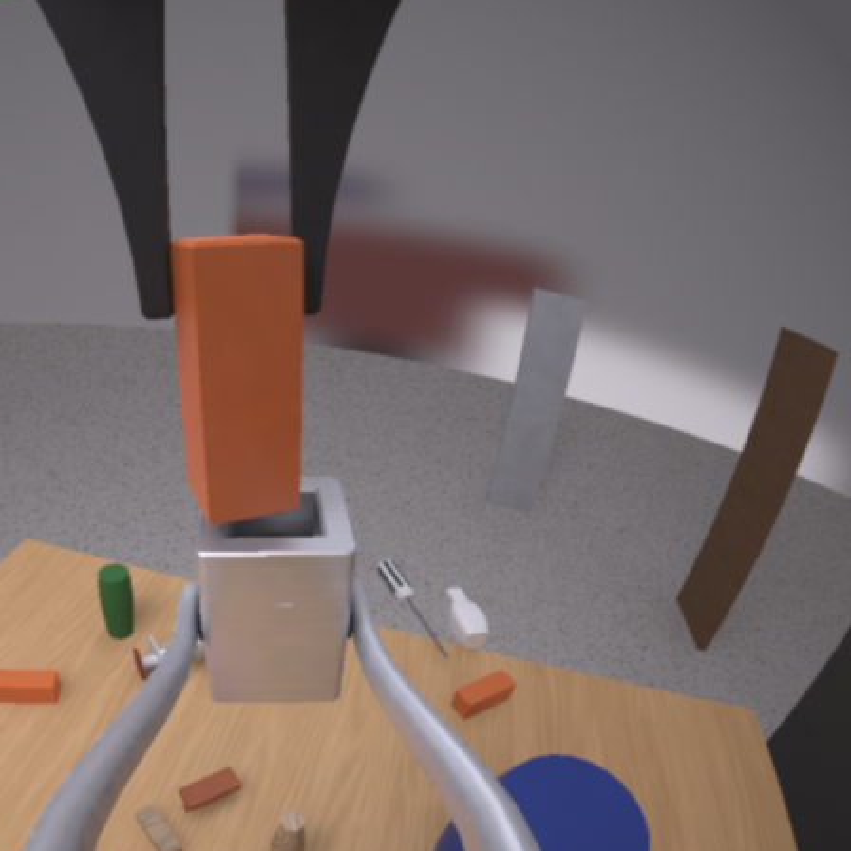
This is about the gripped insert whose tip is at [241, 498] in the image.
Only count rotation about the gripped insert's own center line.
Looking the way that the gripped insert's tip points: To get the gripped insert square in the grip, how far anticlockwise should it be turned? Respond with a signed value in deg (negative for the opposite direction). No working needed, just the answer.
-19.1

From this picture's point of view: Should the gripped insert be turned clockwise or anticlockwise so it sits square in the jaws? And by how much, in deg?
clockwise, 19.1 degrees

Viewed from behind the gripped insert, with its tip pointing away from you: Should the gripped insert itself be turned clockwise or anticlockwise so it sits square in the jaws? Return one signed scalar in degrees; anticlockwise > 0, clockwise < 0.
-19.1

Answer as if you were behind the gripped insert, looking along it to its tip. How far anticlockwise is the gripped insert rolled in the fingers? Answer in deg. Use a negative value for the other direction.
19.1
